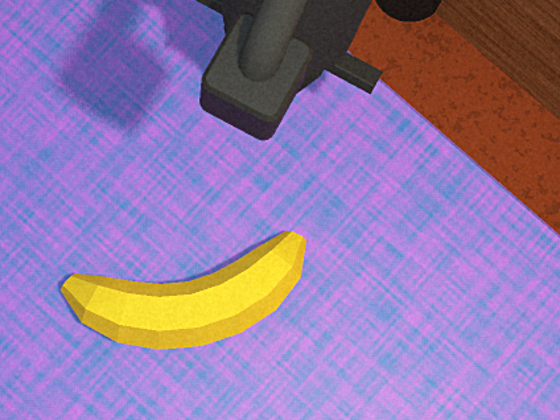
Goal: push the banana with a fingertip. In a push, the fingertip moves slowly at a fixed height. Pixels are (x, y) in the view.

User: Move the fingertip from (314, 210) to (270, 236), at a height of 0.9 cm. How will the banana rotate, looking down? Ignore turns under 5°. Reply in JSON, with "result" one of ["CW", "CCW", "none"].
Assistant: {"result": "none"}
